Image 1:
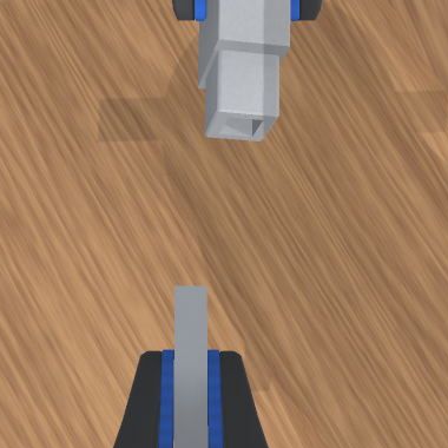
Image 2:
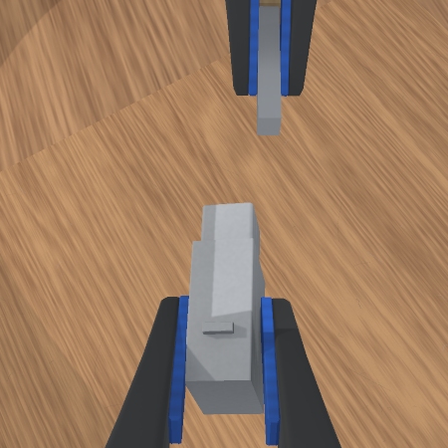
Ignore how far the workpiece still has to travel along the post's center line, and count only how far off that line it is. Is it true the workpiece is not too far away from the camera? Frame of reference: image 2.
Yes
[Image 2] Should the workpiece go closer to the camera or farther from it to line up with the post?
Farther
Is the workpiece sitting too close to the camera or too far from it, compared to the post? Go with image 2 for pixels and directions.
Too close
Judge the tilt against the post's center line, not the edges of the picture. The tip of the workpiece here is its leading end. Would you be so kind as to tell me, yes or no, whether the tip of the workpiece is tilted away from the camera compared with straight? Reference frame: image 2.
Yes
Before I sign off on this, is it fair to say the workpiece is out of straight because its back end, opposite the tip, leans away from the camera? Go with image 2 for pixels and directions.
No
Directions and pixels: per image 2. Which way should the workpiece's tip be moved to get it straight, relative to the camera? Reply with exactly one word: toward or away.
toward
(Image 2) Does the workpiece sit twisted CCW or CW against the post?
It sits twisted 9.7° CCW.
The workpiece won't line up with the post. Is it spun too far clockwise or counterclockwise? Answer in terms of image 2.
It's spun 9.7° too far counterclockwise.
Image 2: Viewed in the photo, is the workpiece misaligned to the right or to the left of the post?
Left
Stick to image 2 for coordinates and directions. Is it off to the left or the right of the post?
left
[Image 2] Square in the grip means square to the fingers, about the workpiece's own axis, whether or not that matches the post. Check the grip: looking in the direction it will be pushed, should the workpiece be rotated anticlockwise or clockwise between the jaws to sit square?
It should be rotated clockwise between the jaws.
